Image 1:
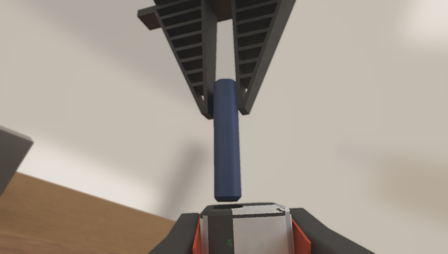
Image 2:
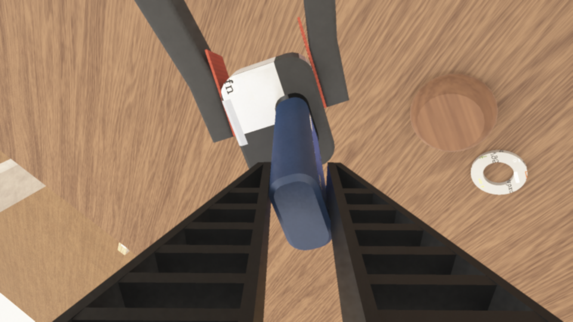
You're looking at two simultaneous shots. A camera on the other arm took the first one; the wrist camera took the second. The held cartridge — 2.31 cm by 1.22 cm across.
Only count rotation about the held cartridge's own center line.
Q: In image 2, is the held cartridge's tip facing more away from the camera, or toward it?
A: Away
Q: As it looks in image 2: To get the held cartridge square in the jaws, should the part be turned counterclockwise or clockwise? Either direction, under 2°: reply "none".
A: Clockwise
